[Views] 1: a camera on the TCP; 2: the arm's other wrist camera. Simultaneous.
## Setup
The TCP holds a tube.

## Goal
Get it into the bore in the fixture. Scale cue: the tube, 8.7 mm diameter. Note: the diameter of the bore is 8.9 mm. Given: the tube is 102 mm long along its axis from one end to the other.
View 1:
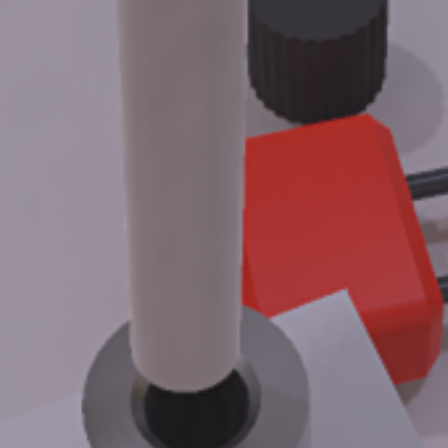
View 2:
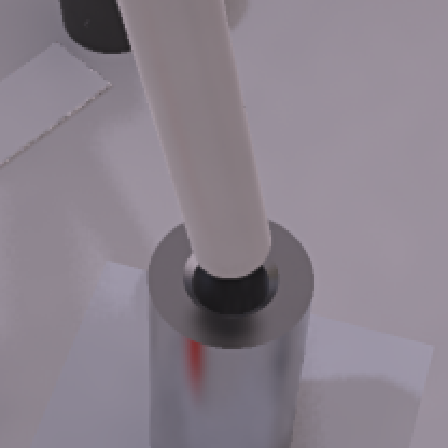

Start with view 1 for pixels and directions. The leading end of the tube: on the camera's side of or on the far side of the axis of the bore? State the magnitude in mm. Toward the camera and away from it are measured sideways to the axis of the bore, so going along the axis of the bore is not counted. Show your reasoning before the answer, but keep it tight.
View 1: bottom at x=185, y=347, bore at x=196, y=398
View 2: bottom at x=231, y=242, bore at x=230, y=277
Let g be the gap along the axis, d the offset away from view 1's camera, and s the offset to the right in view 1
s ≈ -0.2 mm
In view 1 it looks 4.1 mm out along the axis: 0.43 g + 0.9 d = 4.1
In view 2 it looks 3.8 mm out along the axis: 0.56 g - 0.74 d + 0.36 s = 3.8
Solving: g = 7.9 mm, d = 0.8 mm
So: 0.8 mm to the far side

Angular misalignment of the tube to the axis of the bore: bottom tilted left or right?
left

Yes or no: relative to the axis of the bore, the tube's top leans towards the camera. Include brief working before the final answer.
Bottom at x=185, y=347
30 mm back along its center line: x=182, y=78
If it were straight, that would be at x=154, y=142
The difference has a component of 63.5 px away from the camera
At about 12.25 px/mm, that's 63.5 / 12.25 = 5.2 mm
Its top leans asin(5.2 / 30) = 10° that way, so its bottom points towards the camera
So: no
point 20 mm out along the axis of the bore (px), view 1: x=178, y=282
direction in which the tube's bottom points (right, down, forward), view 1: [-0.05, 0.72, 0.70]
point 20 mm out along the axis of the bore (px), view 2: x=238, y=167
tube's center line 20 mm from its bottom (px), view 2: x=206, y=142
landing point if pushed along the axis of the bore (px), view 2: x=229, y=283
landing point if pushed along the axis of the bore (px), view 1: x=192, y=390

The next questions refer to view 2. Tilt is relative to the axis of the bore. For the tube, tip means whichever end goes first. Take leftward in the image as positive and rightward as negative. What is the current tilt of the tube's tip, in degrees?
-9°

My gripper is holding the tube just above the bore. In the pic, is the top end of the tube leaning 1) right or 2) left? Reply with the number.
2
